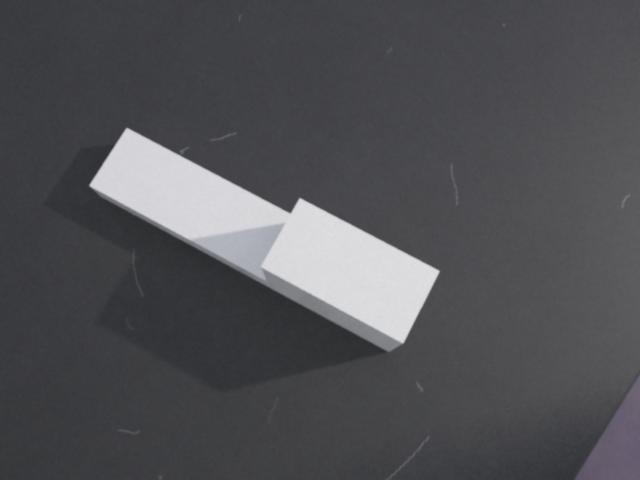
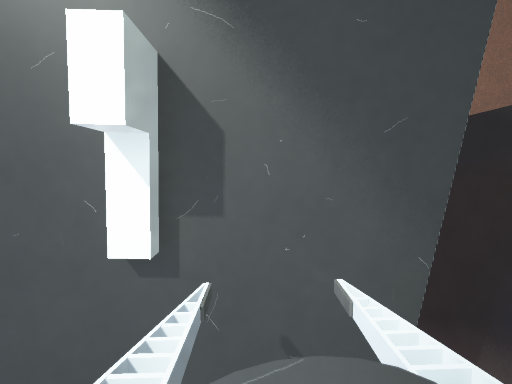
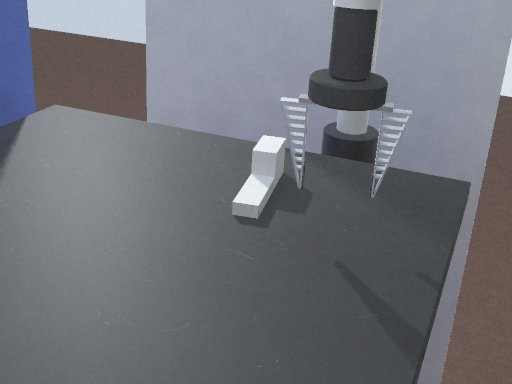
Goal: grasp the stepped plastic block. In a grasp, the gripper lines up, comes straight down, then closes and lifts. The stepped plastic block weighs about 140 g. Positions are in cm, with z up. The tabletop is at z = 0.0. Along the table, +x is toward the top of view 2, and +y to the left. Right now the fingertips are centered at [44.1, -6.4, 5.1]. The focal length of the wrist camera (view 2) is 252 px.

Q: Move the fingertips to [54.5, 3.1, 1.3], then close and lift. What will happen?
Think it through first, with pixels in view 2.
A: Open fingertips: [88, 128] and [192, 125]
Their height above the table: 1.3 cm
Way in: clear.
The fingers overlap it by 3.8 cm from their tips.
Width at the pads: 3.2 cm
Once gripped, the pads press on it head-on.
Weight: about 140 g
Center of mass: [124, 123], 0.3 cm horizontally from the middle of where it's gripped
The pads can hold that.
Answer: It's held firmly, and lifts cleanly.

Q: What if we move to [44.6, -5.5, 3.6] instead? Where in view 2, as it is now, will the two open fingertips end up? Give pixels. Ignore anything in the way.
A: [203, 271] and [314, 268]

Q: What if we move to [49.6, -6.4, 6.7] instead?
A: [205, 204] and [345, 201]

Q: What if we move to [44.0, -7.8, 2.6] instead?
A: [237, 273] and [341, 270]
